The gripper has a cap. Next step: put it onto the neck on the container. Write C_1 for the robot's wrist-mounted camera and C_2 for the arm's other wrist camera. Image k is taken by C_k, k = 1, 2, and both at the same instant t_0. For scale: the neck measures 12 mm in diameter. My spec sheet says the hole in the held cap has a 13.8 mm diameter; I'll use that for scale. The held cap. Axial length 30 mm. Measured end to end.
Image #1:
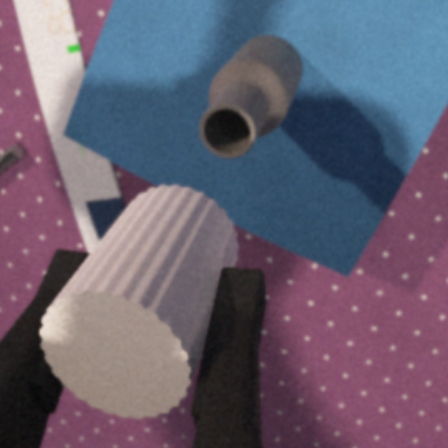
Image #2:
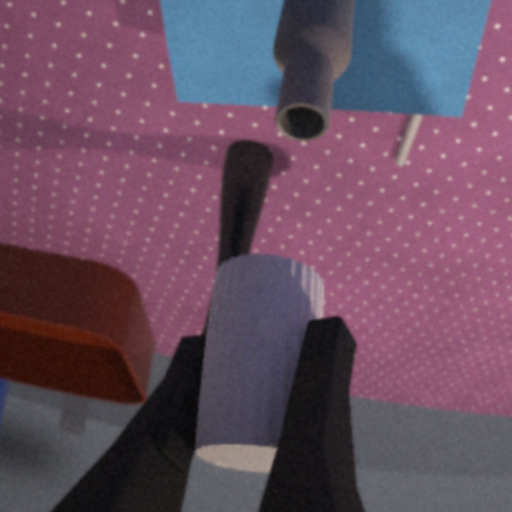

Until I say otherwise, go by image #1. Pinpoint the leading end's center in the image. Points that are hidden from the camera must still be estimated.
(179, 240)
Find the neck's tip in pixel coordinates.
(227, 131)
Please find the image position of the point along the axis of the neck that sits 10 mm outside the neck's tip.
(216, 148)
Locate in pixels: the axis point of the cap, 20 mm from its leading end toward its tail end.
(139, 311)
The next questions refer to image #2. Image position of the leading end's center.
(269, 283)
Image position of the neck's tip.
(302, 123)
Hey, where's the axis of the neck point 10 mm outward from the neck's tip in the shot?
(298, 157)
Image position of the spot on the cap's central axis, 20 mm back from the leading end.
(260, 395)
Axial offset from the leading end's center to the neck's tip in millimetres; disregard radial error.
41.1 mm
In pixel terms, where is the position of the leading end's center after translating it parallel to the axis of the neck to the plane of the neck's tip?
(290, 112)
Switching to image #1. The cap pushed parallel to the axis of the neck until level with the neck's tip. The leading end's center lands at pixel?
(232, 149)
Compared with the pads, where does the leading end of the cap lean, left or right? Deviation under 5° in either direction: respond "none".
none
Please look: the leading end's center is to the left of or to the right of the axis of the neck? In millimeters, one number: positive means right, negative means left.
+0.9
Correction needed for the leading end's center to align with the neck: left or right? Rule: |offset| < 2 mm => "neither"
neither
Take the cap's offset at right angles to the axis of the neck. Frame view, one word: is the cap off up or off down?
down
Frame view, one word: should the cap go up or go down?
up
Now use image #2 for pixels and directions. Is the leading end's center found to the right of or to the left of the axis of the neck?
left
